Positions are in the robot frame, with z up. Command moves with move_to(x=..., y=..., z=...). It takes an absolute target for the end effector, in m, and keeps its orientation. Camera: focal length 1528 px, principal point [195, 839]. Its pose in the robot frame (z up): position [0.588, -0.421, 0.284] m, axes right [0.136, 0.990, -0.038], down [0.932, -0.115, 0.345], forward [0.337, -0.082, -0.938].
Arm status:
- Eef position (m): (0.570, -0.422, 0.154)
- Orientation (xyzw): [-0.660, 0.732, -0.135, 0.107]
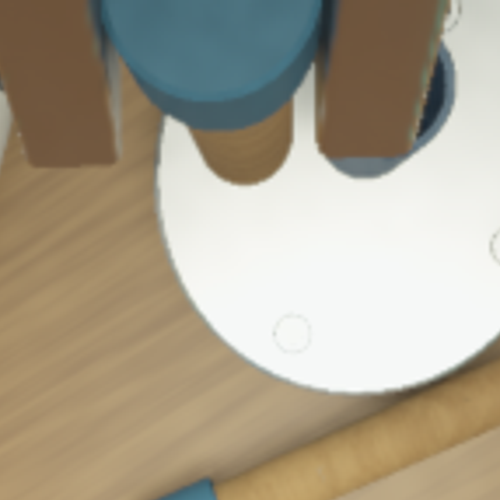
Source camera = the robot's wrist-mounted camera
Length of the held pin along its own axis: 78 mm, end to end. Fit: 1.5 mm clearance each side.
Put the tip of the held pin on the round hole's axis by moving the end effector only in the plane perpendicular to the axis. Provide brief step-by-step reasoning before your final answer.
Now at (0.570, -0.422, 0.154)
Move by (-0.005, 0.020, 0.000)
x: 0.570 - 0.005 = 0.565
y: -0.422 + 0.020 = -0.402
z: 0.154 + 0.000 = 0.154
Answer: move_to(x=0.565, y=-0.402, z=0.154)
